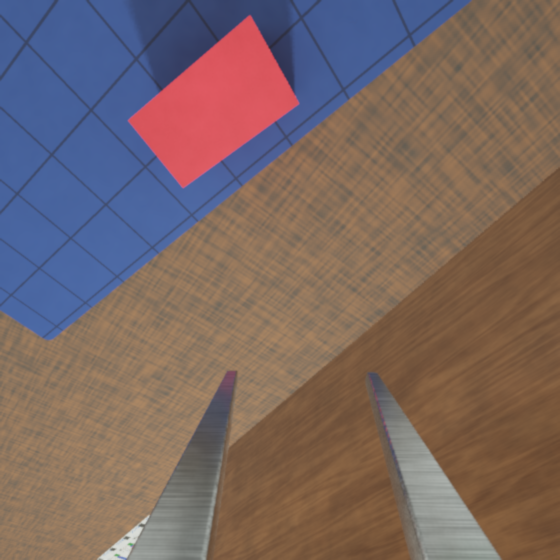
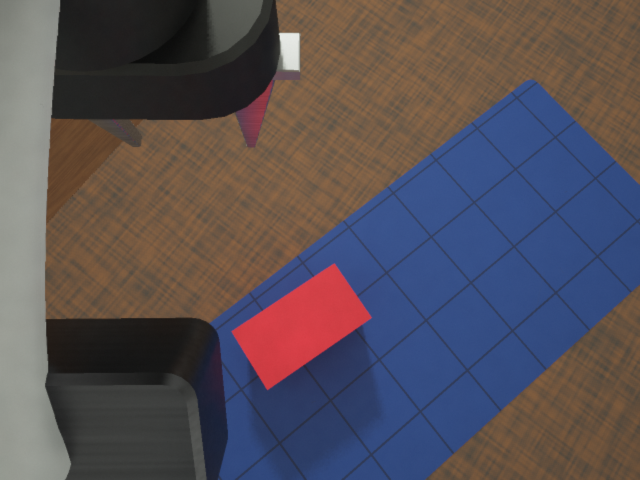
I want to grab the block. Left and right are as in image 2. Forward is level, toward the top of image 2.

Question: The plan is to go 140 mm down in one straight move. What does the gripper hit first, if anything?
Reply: Nothing
